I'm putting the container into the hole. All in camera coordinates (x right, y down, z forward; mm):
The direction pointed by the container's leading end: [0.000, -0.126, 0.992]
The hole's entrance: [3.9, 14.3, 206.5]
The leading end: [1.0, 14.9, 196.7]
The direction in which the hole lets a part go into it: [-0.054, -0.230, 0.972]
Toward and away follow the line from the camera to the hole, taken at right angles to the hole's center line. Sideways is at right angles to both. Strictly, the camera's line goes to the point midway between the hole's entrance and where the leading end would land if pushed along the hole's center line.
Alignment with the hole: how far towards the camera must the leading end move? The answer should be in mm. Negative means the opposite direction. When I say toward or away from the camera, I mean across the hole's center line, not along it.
-2.4
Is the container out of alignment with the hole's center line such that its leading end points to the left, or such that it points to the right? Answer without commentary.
Right
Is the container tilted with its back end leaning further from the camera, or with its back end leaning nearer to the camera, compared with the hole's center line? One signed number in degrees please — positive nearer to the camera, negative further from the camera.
7
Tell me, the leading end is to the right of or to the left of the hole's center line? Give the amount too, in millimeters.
Left, 3.0 mm
